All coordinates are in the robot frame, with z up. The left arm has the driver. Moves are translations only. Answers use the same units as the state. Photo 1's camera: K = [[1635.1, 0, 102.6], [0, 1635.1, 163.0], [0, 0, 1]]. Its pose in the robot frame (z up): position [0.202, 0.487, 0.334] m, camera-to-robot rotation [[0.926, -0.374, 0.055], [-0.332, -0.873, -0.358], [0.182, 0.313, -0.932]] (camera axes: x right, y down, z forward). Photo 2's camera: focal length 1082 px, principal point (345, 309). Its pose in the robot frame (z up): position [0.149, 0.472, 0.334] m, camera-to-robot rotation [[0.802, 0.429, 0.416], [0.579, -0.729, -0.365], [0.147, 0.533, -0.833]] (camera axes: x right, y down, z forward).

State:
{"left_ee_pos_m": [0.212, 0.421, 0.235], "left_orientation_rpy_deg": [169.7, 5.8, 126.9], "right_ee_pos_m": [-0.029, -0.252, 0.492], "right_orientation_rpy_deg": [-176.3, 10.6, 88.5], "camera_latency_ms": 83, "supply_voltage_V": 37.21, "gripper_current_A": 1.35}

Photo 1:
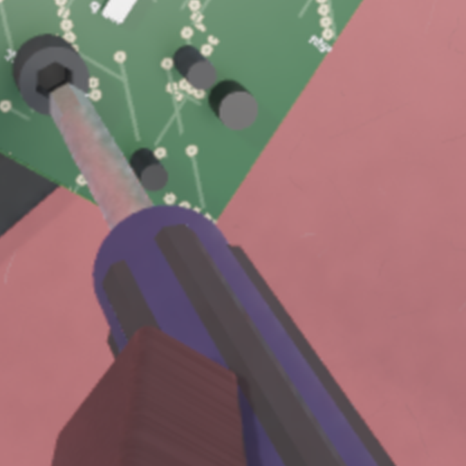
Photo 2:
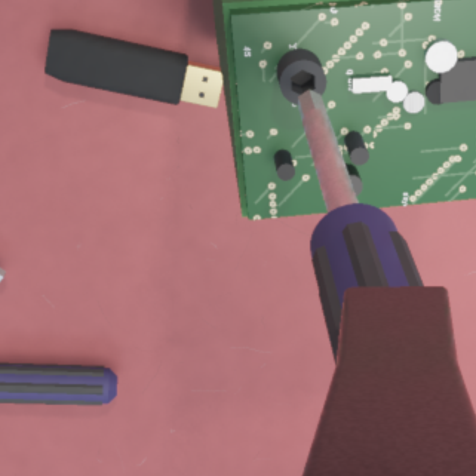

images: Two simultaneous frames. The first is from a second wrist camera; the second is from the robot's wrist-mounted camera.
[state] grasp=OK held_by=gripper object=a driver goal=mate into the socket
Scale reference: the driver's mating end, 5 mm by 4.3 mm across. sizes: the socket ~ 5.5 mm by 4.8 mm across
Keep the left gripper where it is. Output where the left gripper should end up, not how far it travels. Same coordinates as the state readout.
[0.212, 0.421, 0.235]
